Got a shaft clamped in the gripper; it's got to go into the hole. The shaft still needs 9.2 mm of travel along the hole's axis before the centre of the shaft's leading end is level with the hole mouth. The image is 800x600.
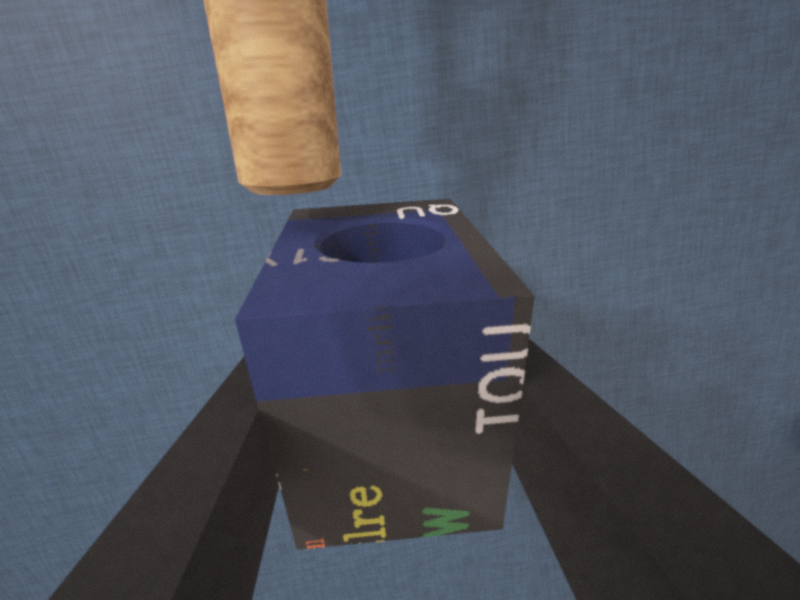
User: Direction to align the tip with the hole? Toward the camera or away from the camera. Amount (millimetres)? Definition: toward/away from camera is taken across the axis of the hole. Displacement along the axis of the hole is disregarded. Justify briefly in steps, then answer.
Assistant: Tip at (292, 187), hole at (382, 236)
Gap along the axis ≈ 9.2 mm
Pushed straight in, it lands at (299, 231)
Its miss has a component of 13.1 px away from the camera
Scale that way ≈ 1.52 px/mm
Offset = 13.1 / 1.52 = 8.6 mm
So: toward, 8.6 mm
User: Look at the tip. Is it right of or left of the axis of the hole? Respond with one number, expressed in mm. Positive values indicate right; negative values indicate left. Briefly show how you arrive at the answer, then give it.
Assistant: Tip at (292, 187), hole at (382, 236)
Gap along the axis ≈ 9.2 mm
Pushed straight in, it lands at (299, 231)
Its miss has a component of 81.9 px left
Scale that way ≈ 4.89 px/mm
Offset = 81.9 / 4.89 = 16.7 mm
So: -16.7
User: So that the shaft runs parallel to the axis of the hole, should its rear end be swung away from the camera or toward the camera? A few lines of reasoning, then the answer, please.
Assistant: If it were straight, the shaft would be seen about 79° from end-on
It's seen about 81° from end-on
Its rear end leans 81 - 79 = 2° away from the camera, so its tip points toward the camera
So: toward
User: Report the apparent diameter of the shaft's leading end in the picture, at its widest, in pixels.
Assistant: 81 px
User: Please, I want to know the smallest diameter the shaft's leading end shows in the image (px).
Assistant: 12 px
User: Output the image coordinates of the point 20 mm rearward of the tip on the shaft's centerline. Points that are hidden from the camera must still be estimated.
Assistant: (276, 74)
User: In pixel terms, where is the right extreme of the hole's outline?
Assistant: (443, 230)
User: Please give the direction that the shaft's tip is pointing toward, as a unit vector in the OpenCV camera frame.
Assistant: [0.04, 0.90, 0.43]
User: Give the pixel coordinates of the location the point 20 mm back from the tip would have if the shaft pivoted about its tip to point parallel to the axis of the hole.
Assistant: (274, 73)
